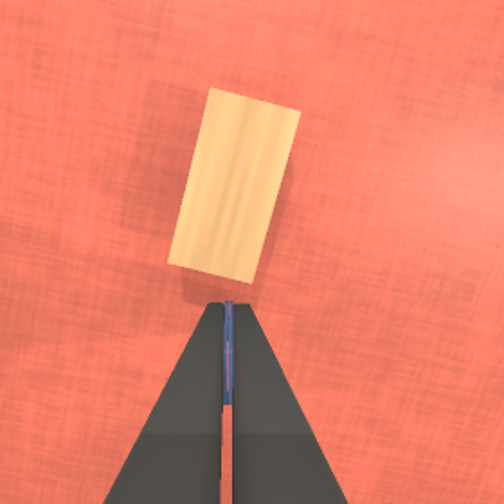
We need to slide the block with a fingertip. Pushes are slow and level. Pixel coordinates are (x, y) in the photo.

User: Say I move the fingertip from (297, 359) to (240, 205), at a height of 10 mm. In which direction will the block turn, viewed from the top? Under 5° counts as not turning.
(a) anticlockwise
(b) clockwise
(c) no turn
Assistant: b
